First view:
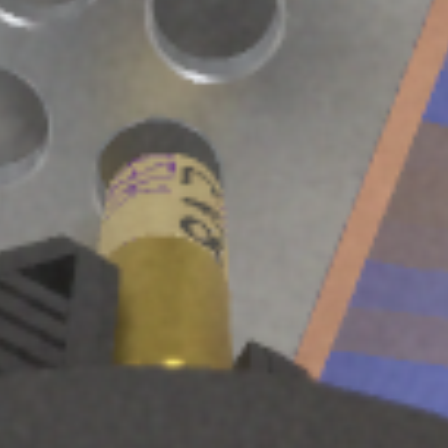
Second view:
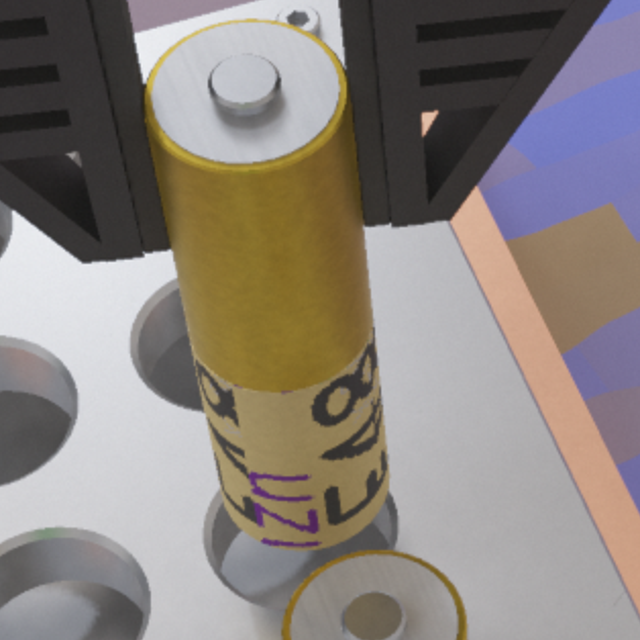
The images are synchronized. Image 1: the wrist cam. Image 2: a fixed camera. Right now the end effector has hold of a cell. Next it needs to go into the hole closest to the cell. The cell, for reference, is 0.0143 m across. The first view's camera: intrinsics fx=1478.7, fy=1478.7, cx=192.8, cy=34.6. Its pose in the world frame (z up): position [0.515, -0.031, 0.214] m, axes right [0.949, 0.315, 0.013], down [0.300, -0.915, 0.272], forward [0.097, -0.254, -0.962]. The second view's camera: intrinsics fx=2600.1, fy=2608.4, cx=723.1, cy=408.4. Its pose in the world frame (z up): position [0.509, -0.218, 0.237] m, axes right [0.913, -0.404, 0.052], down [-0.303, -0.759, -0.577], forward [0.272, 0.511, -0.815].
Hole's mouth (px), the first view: x=158, y=182
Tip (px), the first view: x=164, y=207
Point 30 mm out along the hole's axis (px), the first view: x=155, y=288
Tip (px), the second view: x=305, y=481
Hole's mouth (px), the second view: x=301, y=528
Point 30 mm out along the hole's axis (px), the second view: x=270, y=320
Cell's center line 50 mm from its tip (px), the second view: x=245, y=91
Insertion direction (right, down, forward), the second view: [-0.05, 0.58, 0.82]
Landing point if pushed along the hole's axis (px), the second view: x=312, y=526
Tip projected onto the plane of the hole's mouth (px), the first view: x=165, y=185
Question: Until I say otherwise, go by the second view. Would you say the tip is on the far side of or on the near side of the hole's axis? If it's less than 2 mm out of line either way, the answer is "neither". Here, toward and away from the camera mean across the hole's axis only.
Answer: neither
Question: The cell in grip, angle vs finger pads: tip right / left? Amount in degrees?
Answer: 0.0°
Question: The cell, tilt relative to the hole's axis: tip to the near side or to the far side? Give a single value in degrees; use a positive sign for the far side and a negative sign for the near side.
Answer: 0.9
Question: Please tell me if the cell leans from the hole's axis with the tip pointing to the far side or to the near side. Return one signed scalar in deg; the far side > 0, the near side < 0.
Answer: 0.9
